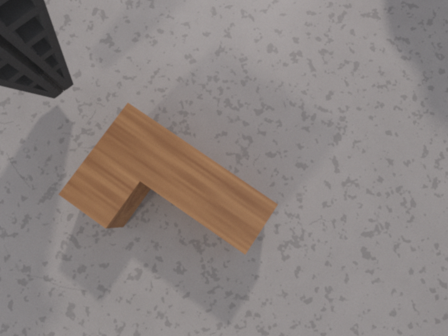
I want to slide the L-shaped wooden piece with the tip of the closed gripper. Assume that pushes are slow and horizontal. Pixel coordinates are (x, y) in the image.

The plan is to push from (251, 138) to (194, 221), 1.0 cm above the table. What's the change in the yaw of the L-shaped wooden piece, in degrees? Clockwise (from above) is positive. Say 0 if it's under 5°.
44
